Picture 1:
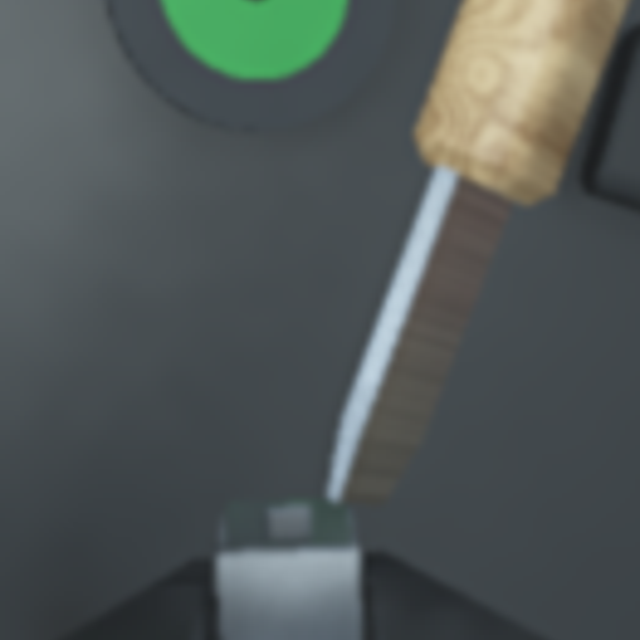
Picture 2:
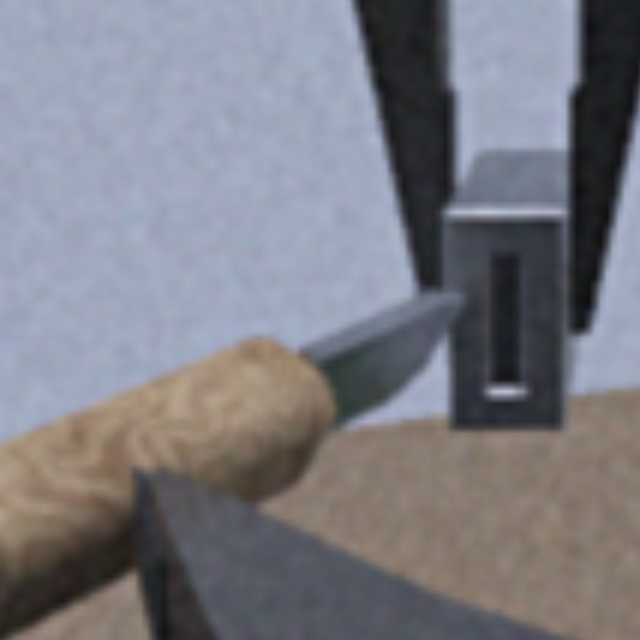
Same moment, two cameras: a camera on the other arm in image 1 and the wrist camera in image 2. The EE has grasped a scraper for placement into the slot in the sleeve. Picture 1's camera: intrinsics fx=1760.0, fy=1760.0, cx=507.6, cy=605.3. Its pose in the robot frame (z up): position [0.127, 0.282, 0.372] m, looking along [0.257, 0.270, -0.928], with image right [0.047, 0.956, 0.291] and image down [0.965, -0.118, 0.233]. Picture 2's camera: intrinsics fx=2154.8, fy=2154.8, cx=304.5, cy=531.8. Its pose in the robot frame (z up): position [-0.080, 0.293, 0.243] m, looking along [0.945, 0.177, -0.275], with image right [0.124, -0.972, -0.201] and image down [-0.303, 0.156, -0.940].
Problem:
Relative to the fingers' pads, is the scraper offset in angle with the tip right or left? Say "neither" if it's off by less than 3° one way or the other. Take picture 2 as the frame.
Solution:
Right
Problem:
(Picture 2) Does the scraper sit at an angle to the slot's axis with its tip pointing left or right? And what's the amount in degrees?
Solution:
Right, 22.8°
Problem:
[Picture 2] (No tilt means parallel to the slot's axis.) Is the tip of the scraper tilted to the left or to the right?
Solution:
The tip is tilted to the right.
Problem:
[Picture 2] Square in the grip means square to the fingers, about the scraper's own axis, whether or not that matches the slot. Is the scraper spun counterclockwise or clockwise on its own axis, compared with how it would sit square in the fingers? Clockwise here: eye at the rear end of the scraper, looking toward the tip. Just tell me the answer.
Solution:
Clockwise
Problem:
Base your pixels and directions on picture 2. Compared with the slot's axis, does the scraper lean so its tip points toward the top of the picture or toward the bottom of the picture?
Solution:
Up
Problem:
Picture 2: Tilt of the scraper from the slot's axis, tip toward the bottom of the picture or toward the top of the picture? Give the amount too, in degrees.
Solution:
Up, 2.3°
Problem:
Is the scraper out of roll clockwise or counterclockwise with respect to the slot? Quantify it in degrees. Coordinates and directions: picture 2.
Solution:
Clockwise, 31.5°
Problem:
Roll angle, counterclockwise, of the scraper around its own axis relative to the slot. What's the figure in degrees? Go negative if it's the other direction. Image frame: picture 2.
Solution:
-31.5
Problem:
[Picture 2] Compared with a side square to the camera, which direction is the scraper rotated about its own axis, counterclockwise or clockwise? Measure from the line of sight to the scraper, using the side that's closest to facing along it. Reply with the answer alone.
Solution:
Counterclockwise
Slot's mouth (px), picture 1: (287, 522)
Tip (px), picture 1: (356, 502)
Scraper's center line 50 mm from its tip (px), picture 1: (530, 42)
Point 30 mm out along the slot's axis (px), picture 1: (272, 230)
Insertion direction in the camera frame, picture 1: [0.02, 0.97, 0.25]
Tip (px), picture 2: (441, 332)
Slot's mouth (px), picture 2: (506, 323)
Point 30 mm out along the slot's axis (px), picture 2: (487, 385)
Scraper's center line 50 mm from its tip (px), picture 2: (197, 449)
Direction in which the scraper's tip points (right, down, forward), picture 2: [0.52, -0.30, 0.80]
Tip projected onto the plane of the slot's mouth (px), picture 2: (442, 329)
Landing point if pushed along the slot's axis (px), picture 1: (357, 518)
